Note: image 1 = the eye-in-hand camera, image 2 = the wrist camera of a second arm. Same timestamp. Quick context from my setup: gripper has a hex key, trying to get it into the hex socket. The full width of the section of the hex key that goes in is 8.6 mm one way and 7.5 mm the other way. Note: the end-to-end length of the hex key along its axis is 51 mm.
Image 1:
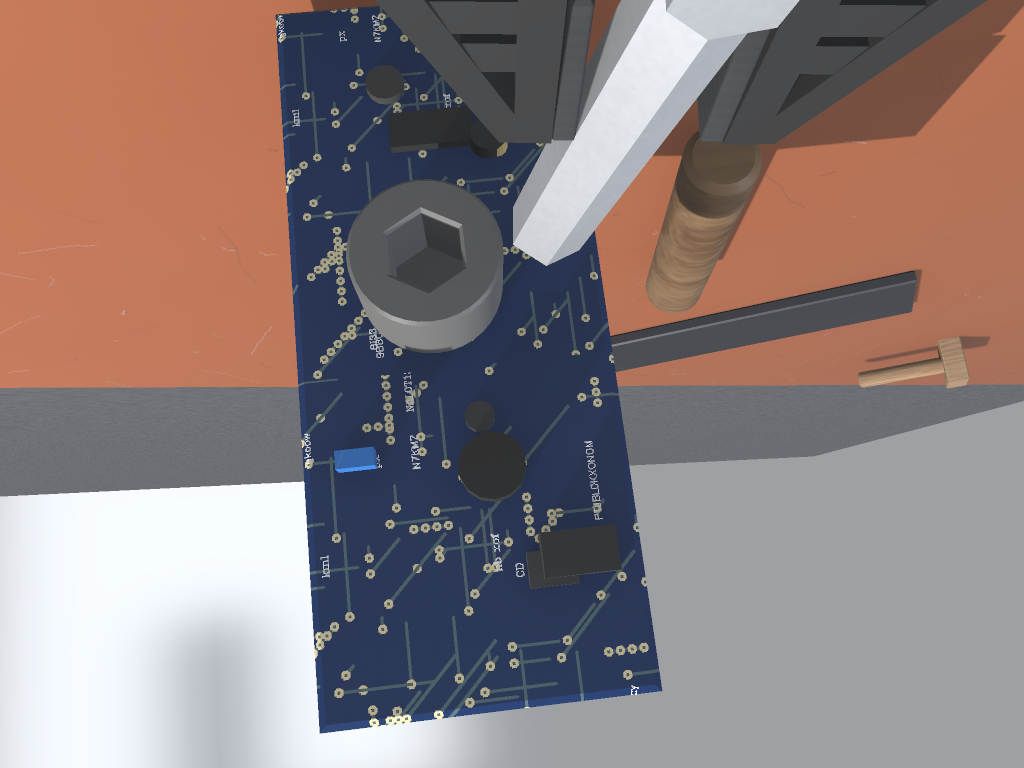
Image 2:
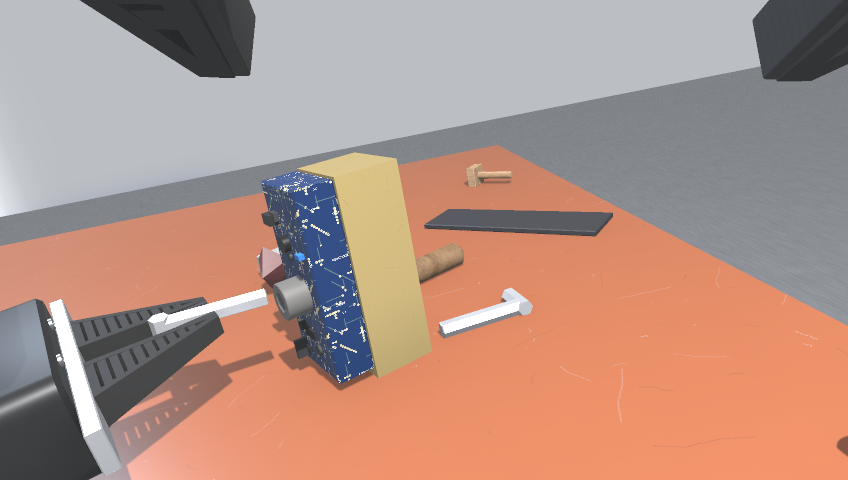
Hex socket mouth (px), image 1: (424, 249)
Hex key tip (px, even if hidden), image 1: (544, 230)
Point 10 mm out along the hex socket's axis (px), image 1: (417, 212)
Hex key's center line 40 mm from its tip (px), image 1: (691, 1)
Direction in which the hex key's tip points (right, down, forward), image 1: [-0.22, 0.23, 0.95]
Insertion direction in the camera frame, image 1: [-0.02, 0.24, 0.97]
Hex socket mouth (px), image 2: (280, 302)
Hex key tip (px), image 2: (266, 296)
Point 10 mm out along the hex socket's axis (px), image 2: (259, 311)
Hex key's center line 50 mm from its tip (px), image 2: (152, 328)
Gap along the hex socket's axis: 1.8 mm
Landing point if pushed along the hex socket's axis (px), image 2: (270, 295)
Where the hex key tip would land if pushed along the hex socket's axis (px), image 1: (544, 237)
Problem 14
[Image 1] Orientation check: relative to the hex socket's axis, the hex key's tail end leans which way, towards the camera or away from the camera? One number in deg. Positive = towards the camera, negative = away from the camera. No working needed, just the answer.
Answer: 0
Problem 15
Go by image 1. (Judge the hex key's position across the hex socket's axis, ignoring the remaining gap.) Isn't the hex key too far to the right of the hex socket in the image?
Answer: Yes
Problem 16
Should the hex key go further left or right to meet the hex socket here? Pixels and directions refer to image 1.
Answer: left
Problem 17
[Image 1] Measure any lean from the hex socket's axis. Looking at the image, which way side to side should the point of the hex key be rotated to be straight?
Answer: Right
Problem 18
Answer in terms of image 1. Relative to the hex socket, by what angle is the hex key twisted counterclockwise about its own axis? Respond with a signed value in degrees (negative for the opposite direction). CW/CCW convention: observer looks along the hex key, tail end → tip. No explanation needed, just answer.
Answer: -7
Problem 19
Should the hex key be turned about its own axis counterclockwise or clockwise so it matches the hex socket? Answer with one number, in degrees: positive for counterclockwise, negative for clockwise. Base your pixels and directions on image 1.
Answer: 7
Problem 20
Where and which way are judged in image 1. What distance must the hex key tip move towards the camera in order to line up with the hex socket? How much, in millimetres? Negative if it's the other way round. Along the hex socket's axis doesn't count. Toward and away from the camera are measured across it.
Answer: 1.2
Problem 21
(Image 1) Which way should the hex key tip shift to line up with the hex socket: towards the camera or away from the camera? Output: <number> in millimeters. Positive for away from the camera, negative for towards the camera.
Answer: -1.2
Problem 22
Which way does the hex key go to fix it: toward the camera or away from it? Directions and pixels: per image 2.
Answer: Toward the camera, 12.5 mm.
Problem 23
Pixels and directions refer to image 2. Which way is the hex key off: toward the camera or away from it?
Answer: Away from the camera, 12.5 mm.
